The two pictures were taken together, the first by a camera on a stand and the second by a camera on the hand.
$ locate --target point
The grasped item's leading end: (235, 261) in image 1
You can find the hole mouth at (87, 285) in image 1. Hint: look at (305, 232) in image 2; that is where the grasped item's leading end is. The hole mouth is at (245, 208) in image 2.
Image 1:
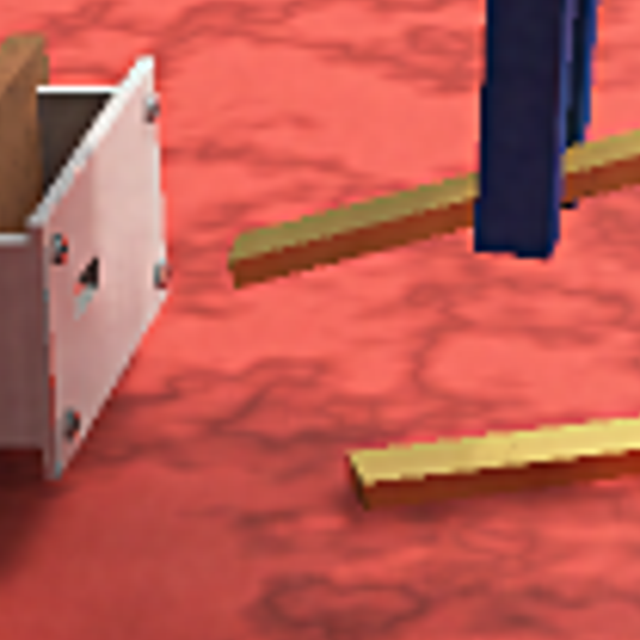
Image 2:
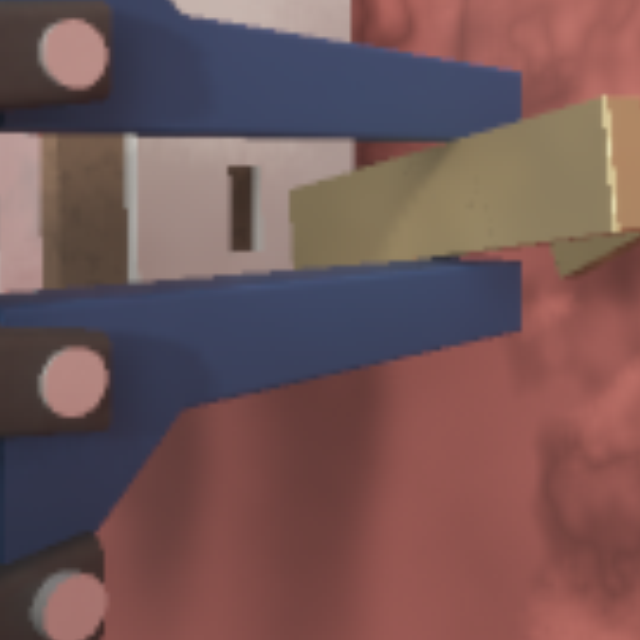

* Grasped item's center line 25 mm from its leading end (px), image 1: (420, 213)
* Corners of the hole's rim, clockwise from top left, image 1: (96, 251), (98, 287), (78, 320), (75, 284)
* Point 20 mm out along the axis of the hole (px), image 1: (237, 289)
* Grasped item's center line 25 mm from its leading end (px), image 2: (388, 214)
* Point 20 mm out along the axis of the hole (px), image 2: (335, 206)
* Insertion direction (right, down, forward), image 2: [-0.75, 0.03, 0.67]
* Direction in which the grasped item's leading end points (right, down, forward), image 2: [-0.54, 0.12, 0.83]
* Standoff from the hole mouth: 20.7 mm
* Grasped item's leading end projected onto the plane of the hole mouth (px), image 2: (213, 232)
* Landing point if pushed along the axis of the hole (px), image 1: (79, 257)

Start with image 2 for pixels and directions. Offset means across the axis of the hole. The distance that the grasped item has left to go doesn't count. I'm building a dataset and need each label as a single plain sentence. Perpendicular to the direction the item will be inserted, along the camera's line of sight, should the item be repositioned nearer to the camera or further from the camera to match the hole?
It should be repositioned further from the camera.

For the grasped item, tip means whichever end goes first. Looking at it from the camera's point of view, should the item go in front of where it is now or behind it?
behind

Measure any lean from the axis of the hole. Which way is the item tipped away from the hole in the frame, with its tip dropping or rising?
dropping

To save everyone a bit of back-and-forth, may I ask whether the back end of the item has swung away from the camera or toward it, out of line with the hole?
Toward

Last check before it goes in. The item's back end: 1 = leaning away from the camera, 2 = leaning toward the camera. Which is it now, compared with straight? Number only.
2

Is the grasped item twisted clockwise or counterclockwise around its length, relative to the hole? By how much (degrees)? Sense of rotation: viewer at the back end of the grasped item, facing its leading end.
0 degrees

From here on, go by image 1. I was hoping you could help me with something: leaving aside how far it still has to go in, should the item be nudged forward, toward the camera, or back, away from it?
back

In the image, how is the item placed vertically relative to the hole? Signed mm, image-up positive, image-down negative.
+3.6 mm

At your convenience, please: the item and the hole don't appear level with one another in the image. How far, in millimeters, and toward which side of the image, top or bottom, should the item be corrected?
Toward the bottom, 3.6 mm
